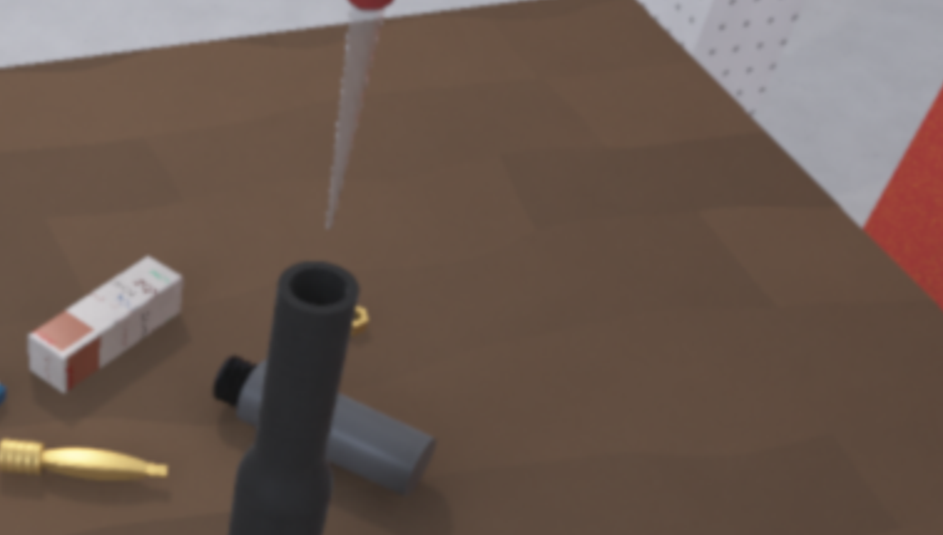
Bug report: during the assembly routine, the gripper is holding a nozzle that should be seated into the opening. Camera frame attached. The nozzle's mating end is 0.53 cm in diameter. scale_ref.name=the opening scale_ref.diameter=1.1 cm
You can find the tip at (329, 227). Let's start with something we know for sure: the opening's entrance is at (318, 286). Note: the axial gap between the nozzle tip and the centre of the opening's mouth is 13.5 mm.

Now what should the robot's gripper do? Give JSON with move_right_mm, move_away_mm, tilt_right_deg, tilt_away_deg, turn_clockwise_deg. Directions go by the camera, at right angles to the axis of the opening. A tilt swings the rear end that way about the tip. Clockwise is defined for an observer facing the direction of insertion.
{"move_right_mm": 0.0, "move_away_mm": 0.0, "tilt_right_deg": 0, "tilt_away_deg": 0, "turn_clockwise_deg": 0}
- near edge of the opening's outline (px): (315, 305)
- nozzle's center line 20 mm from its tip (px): (346, 128)
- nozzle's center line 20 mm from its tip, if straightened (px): (346, 128)
